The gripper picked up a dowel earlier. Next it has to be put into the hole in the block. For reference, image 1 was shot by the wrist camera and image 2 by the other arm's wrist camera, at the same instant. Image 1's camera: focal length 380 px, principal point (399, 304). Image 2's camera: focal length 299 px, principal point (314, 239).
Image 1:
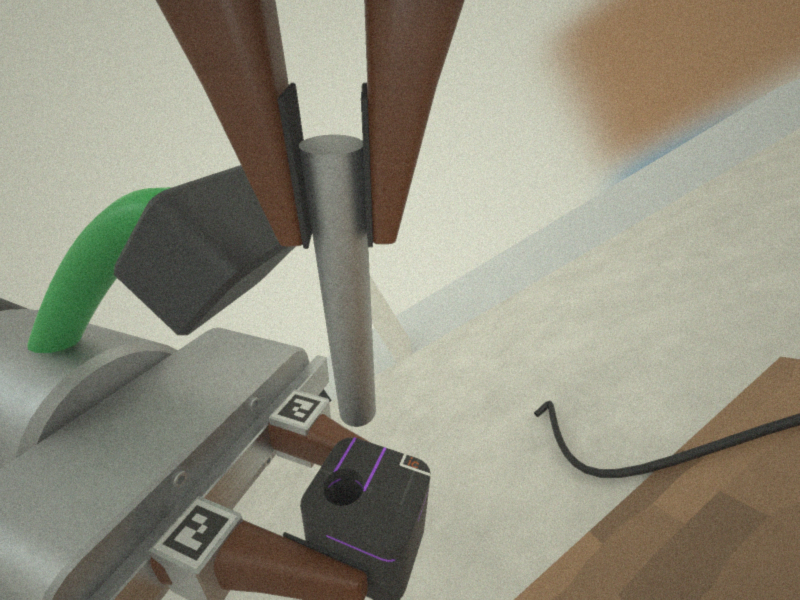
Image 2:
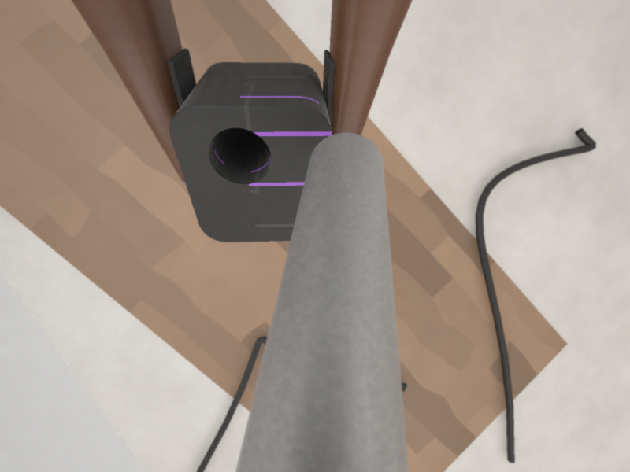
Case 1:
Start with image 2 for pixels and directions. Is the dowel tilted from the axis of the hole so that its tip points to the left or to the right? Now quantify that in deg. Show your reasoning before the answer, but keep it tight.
Tip at (345, 167)
30 mm back along its center line: (331, 349)
If it were straight, that would be at (392, 345)
The difference has a component of 57.0 px to the left
At about 11.11 px/mm, that's 57.0 / 11.11 = 5.1 mm
Its back end leans asin(5.1 / 30) = 10° that way, so its tip points to the right
Final answer: 10° right
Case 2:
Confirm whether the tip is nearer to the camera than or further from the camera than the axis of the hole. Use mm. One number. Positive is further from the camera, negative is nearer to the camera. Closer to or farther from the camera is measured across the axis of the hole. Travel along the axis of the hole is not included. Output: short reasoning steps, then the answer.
Image 2: tip at (345, 167), hole at (240, 158)
Image 1: tip at (357, 410), hole at (343, 486)
Let g be the gap along the axis, d the offset away from image 2's camera, and s the offset to the right in image 2
s ≈ 18.3 mm
In image 2 it looks -3.4 mm out along the axis: 0.5 g + 0.83 d - 0.26 s = -3.4
In image 1 it looks 21.3 mm out along the axis: 0.57 g - 0.45 d + 0.68 s = 21.3
Solving: g = 11.4 mm, d = -5.2 mm
Final answer: -5.2
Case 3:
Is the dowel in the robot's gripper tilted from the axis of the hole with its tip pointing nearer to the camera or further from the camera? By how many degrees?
3° nearer
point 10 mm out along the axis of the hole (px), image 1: (342, 463)
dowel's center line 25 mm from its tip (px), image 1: (352, 357)
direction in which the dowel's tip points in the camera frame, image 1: [-0.01, 0.77, 0.64]
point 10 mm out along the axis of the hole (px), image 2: (233, 187)
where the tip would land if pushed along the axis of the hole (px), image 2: (337, 136)
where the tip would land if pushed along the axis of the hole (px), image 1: (358, 435)
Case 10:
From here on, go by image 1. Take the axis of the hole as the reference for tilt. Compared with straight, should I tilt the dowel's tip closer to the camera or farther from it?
Closer to the camera.
